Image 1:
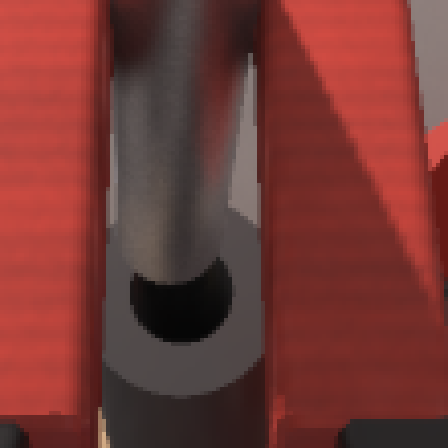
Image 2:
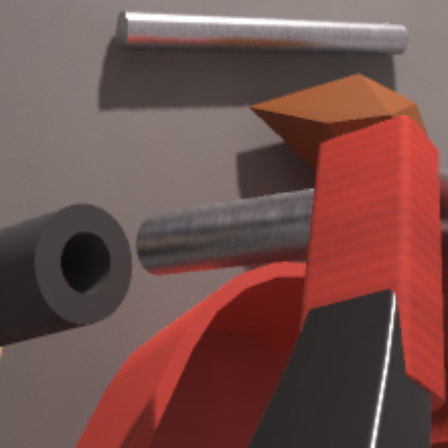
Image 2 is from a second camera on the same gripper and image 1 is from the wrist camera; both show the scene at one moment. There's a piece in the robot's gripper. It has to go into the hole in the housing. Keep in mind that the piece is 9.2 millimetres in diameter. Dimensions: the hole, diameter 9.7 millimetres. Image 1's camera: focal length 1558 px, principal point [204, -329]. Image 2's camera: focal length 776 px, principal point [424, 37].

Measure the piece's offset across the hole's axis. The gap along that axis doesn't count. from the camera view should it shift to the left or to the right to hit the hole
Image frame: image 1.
to the right

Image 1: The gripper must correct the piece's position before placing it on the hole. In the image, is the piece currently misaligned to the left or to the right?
To the left

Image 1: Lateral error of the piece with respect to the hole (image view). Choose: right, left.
Left

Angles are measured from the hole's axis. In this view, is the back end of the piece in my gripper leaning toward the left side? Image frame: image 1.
No

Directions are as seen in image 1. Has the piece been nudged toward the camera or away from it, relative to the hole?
Toward it

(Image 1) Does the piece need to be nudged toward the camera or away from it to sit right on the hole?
Away from it

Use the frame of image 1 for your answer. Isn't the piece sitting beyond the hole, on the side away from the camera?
No

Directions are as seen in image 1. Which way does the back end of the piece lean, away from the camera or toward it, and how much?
Toward the camera, 6 degrees.

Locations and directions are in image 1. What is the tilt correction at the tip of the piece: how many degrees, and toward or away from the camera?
6° toward the camera
